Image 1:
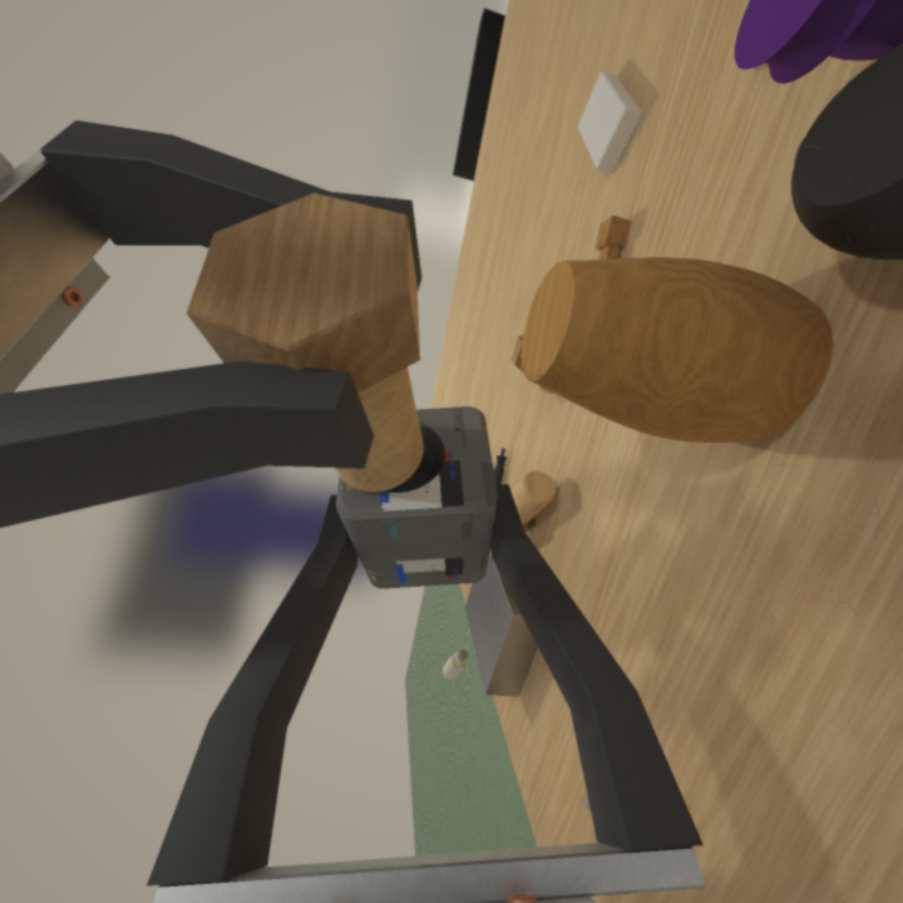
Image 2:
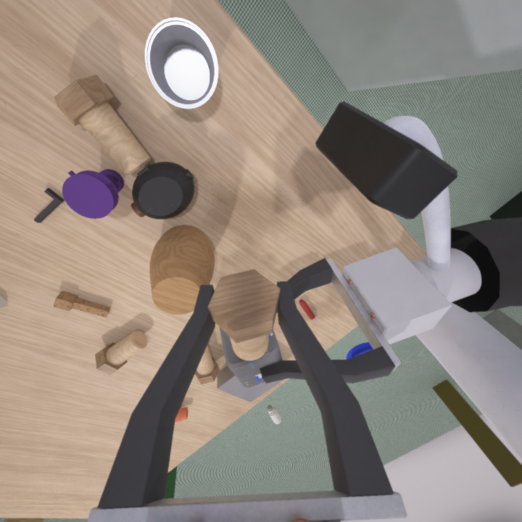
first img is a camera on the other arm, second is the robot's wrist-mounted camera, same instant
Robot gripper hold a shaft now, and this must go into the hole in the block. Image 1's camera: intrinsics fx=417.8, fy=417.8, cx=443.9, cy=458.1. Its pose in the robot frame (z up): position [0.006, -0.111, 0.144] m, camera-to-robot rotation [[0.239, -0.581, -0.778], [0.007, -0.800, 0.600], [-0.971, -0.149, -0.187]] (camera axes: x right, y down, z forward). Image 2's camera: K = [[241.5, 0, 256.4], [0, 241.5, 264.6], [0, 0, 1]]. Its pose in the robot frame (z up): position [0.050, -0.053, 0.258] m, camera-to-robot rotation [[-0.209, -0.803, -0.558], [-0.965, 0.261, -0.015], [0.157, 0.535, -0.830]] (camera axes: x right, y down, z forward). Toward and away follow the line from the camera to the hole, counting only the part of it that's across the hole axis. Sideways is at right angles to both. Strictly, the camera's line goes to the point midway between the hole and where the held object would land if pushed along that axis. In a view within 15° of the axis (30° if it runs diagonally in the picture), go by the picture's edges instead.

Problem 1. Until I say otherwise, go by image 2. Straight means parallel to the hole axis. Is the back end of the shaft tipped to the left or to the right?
right
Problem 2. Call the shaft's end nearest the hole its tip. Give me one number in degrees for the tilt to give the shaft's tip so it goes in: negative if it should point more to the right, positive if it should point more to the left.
-6.9°
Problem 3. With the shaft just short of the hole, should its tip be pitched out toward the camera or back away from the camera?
Out toward the camera
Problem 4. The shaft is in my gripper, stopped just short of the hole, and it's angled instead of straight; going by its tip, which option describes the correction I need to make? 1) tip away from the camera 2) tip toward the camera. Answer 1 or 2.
2
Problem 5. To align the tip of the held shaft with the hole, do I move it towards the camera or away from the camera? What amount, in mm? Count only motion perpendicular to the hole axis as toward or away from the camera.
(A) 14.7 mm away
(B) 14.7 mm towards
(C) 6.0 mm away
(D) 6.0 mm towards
C
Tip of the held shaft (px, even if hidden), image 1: (379, 453)
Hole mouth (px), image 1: (400, 454)
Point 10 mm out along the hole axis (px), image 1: (396, 433)
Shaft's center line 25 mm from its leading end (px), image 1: (359, 402)
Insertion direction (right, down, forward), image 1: [0.03, 0.60, 0.80]
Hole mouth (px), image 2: (248, 337)
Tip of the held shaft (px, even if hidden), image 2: (250, 343)
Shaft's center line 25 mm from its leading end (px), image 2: (248, 328)
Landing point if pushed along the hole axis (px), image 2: (250, 344)
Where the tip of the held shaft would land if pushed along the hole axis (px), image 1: (380, 457)
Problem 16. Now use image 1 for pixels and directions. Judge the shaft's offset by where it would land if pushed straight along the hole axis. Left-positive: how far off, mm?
6.0 mm
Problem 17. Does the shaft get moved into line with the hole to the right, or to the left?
right
